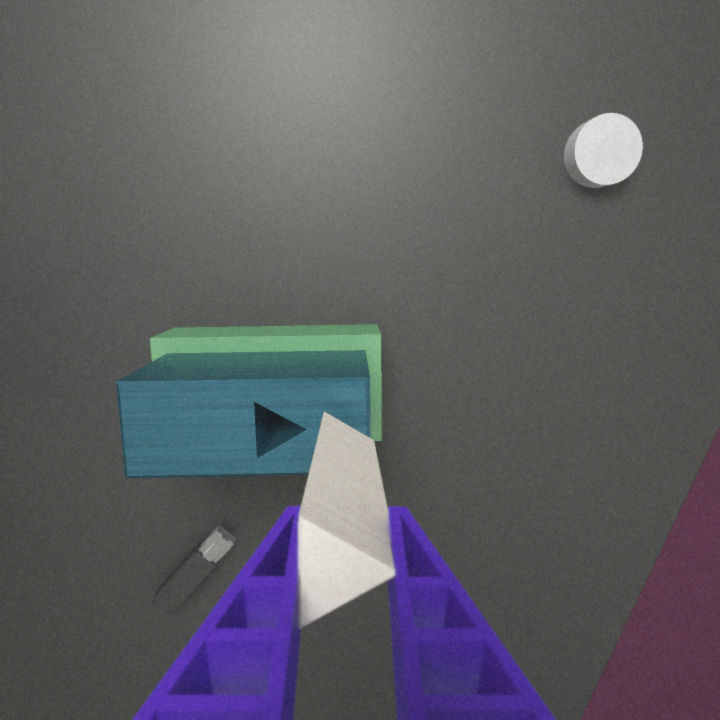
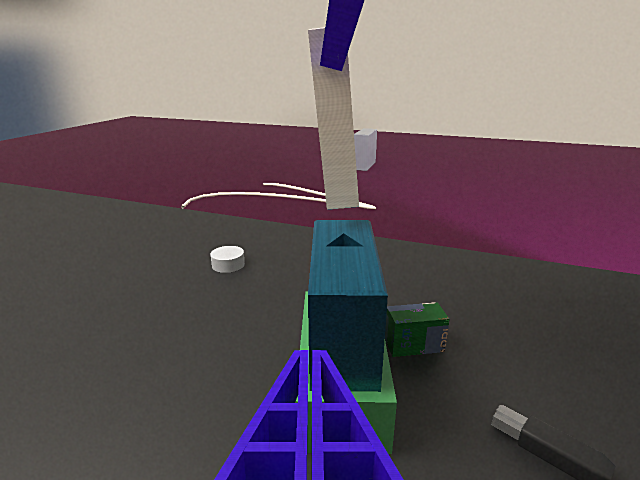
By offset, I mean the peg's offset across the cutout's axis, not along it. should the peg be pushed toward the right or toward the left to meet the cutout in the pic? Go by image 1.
toward the left
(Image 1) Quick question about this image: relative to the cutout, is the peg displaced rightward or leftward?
It's displaced rightward.
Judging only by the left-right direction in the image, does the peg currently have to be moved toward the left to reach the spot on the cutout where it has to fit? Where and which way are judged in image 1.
Yes
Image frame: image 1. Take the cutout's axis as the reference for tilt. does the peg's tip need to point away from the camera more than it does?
no
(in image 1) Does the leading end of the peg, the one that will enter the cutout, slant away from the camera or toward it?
away
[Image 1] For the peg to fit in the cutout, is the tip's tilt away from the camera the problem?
Yes
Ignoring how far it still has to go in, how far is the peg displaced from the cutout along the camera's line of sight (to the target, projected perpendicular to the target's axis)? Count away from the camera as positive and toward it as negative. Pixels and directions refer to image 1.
-6 mm
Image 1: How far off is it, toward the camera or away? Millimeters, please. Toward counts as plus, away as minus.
+6 mm
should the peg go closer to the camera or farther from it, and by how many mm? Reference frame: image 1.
farther from the camera, 6 mm
